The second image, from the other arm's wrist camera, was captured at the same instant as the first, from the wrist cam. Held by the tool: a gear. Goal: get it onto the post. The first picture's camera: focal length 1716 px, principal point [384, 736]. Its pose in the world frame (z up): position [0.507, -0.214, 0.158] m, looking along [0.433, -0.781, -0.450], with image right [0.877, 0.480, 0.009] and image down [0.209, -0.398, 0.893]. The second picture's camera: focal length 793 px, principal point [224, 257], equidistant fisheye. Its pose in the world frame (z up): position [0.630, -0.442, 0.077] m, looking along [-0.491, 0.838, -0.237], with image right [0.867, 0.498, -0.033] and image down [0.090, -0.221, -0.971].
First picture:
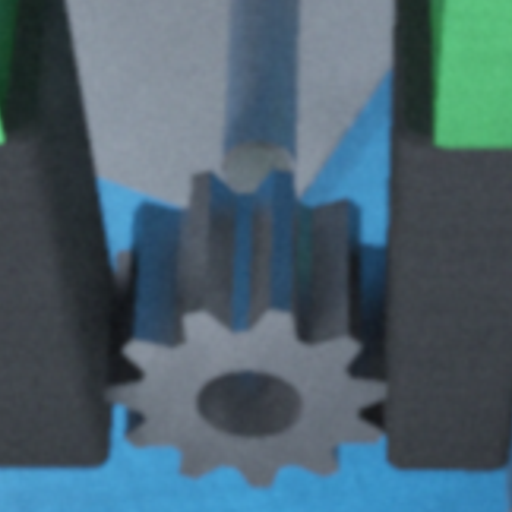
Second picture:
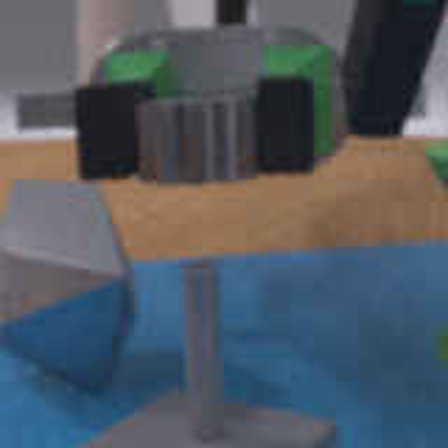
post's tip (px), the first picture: [259, 172]
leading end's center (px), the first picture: [254, 269]
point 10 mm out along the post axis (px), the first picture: [256, 256]
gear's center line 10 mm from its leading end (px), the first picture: [251, 362]
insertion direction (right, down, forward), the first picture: [-0.01, -0.89, 0.45]
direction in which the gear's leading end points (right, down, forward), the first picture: [-0.01, -0.89, 0.45]
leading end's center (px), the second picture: [198, 177]
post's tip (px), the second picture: [199, 264]
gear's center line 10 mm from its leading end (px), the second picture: [196, 123]
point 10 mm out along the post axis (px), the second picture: [197, 211]
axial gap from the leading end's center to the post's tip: 15.6 mm
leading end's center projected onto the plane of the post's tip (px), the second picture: [201, 258]
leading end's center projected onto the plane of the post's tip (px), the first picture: [258, 134]

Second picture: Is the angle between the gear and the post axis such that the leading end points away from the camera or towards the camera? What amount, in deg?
towards, 0.3°

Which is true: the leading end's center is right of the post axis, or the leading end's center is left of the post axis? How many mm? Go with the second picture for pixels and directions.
right, 0.5 mm

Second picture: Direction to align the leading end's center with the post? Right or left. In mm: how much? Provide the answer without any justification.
left, 0.5 mm

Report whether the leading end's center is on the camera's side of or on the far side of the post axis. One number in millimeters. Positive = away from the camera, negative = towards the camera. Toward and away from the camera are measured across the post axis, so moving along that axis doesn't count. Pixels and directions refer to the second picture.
+4.5
